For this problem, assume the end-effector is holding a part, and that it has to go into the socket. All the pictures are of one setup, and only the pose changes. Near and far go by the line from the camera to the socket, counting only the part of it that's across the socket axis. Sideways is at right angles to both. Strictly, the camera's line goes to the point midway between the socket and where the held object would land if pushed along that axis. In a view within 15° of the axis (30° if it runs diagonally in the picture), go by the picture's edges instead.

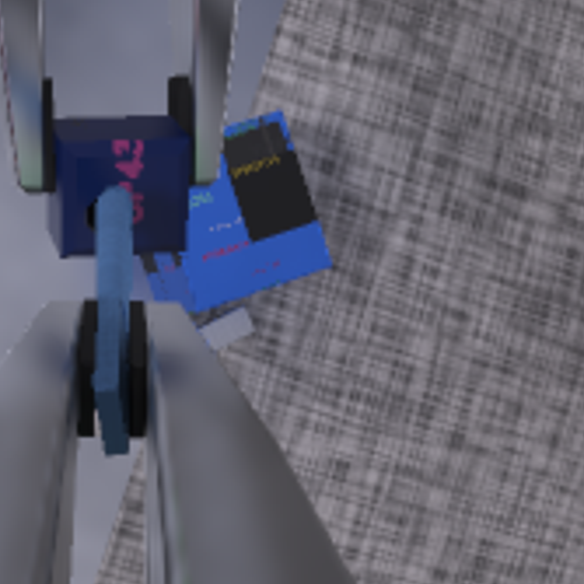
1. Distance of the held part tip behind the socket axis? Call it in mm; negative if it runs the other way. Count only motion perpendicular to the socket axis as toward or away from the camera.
-1.5

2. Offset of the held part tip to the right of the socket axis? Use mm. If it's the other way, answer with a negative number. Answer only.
+2.4

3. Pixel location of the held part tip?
(115, 201)

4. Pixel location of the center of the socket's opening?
(106, 216)

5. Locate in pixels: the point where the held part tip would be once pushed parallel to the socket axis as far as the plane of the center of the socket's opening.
(115, 199)

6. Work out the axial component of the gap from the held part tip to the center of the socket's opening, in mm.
0.6

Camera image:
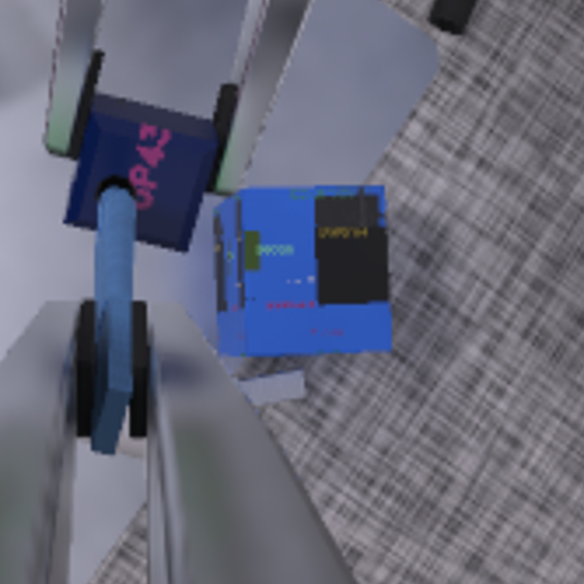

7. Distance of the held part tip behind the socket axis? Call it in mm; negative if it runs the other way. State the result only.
+0.2

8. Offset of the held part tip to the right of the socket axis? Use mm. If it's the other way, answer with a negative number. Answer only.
0.0

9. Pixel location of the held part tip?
(115, 202)

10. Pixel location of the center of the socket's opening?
(115, 194)

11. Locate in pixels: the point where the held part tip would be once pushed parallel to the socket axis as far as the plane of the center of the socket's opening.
(115, 196)

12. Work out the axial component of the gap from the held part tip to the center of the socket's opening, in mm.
3.1

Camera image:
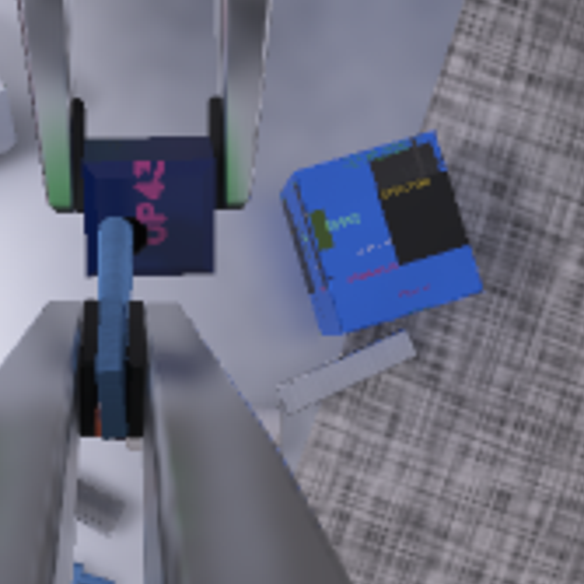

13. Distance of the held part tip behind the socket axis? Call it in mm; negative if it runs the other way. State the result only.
-0.7

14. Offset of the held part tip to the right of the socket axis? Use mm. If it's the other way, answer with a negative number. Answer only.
-1.8

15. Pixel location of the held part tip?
(116, 232)

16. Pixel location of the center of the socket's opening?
(128, 236)

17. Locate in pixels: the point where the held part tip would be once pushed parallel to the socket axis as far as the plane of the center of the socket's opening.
(116, 231)

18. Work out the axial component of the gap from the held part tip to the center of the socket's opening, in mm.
0.4

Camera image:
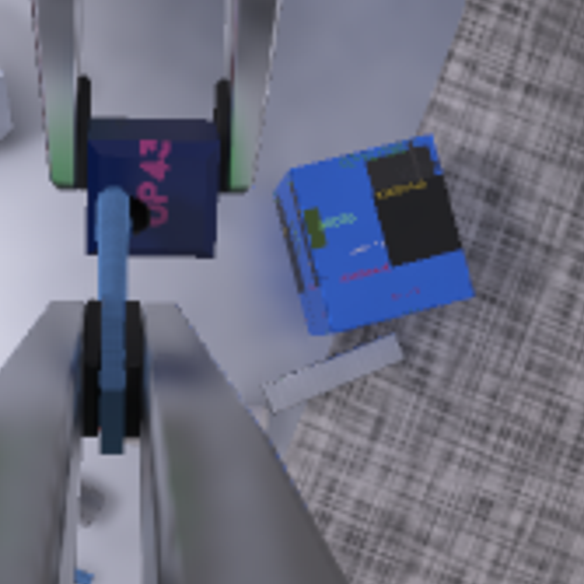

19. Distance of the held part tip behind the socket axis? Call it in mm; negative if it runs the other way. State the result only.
-2.2

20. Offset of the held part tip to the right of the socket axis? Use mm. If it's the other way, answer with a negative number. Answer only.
-2.5

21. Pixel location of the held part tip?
(113, 202)

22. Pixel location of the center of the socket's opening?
(130, 216)

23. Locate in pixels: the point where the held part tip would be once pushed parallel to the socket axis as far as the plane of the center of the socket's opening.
(113, 202)

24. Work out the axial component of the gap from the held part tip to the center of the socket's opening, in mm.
0.2

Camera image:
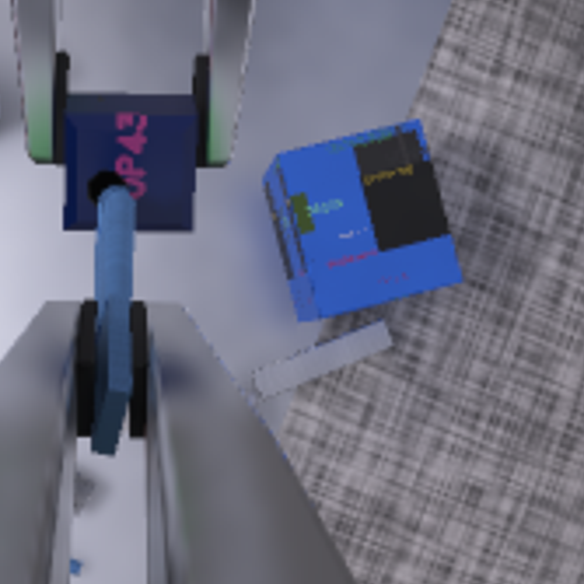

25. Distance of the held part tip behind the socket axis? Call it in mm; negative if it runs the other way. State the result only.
+1.5

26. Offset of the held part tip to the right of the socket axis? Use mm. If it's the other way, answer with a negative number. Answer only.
+1.3

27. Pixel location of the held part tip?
(115, 201)

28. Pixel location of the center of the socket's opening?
(107, 190)

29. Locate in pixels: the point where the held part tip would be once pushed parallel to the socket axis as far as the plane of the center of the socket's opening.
(115, 199)

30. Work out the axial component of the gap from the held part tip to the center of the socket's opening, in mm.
0.8

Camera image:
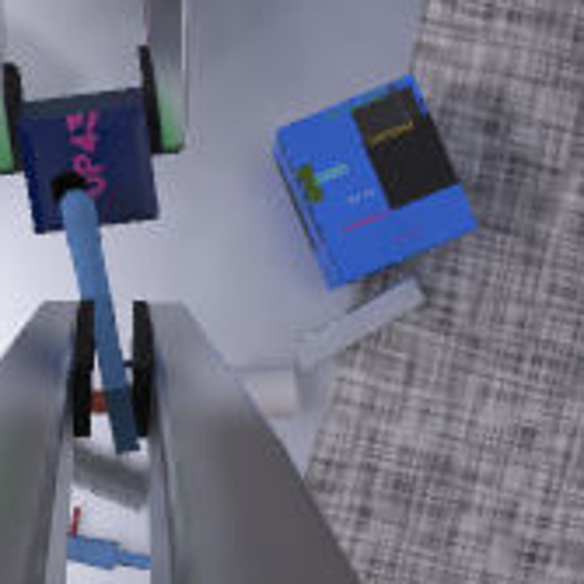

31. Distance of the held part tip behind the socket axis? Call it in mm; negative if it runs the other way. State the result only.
0.0

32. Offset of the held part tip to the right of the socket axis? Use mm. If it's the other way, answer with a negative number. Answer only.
+1.4

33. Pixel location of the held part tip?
(76, 205)

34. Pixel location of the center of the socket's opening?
(69, 190)

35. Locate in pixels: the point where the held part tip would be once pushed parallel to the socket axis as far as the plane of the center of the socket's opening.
(78, 191)

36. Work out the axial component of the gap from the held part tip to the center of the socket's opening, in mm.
7.1

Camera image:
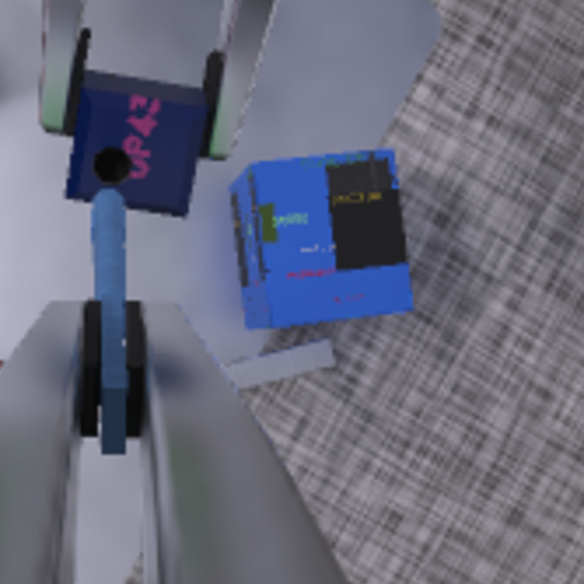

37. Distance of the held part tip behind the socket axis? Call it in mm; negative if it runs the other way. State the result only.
+3.0

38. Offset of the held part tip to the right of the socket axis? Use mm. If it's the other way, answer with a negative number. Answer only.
-0.5

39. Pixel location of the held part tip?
(107, 204)

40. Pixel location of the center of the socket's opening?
(112, 166)

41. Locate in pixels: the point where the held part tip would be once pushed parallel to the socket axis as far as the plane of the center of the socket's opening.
(108, 184)

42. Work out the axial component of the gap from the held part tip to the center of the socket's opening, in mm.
10.5

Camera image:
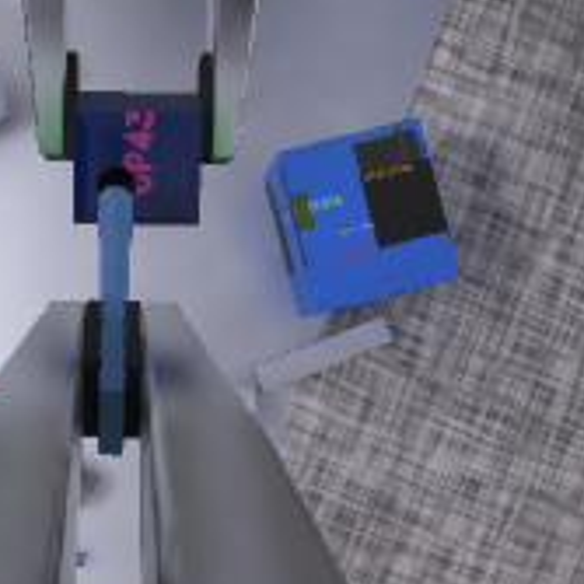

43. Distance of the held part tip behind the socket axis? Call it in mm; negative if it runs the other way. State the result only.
0.0

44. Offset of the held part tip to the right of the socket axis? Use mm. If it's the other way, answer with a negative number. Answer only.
0.0

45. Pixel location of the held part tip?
(115, 201)

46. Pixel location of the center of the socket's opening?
(116, 184)

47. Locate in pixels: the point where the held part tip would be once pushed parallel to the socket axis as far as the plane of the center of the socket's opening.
(116, 184)

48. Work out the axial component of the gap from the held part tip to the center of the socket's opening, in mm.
8.5
